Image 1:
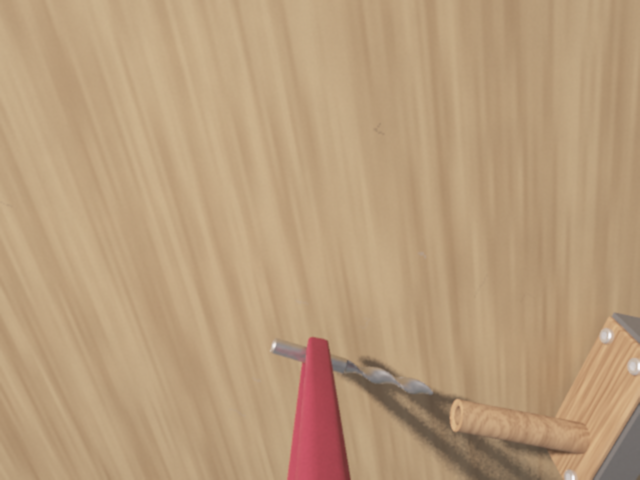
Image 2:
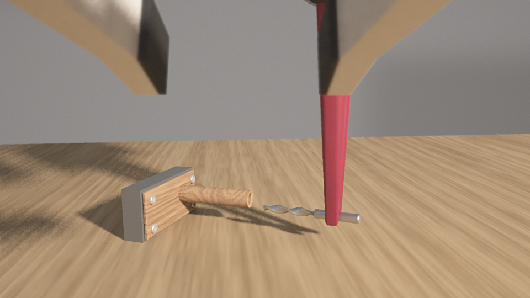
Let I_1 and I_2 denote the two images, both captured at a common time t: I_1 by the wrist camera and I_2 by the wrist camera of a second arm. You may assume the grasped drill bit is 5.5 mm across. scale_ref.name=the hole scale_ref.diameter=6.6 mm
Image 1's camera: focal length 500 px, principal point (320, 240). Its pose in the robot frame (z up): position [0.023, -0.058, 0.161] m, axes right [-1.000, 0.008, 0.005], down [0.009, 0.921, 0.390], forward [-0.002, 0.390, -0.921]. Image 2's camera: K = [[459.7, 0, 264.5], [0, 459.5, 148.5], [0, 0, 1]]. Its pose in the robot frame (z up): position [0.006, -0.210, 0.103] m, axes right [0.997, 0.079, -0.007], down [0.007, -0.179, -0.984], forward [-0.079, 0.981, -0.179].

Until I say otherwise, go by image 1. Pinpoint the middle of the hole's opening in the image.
(456, 415)

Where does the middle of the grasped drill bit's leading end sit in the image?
(429, 391)

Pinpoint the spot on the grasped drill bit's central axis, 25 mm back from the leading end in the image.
(365, 372)

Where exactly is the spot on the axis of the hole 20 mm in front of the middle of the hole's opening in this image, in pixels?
(403, 405)

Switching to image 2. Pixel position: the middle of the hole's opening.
(250, 198)

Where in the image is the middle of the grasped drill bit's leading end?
(264, 207)

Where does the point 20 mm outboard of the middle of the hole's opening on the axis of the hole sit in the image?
(280, 201)

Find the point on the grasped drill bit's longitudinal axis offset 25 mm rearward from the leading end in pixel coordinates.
(302, 211)

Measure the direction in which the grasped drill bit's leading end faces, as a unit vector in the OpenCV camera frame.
[-0.91, -0.06, 0.42]

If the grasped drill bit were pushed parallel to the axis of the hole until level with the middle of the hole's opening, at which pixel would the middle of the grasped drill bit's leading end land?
(246, 205)

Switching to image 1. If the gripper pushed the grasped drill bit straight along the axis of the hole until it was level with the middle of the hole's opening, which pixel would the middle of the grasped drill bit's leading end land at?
(460, 396)

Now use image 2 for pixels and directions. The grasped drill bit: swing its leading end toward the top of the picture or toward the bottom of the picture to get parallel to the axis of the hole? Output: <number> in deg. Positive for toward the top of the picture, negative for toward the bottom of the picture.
-2

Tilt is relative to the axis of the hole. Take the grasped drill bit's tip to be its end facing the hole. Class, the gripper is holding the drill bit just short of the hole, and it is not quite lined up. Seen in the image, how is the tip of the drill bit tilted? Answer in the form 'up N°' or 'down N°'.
up 2°

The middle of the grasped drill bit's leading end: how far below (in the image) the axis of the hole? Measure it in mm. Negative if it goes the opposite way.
4

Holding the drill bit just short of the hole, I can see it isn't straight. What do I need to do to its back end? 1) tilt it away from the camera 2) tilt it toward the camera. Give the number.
1

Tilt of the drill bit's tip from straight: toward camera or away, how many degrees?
Away, 7°

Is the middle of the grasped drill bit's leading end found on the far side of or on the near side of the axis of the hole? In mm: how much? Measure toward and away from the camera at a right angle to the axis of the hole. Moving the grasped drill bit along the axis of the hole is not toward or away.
5 mm to the near side

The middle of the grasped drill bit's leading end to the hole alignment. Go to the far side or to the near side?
Far side

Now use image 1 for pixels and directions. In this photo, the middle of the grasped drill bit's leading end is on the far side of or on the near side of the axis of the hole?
Near side

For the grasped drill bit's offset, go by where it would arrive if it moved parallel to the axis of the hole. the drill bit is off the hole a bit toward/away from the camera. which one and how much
toward, 2 mm
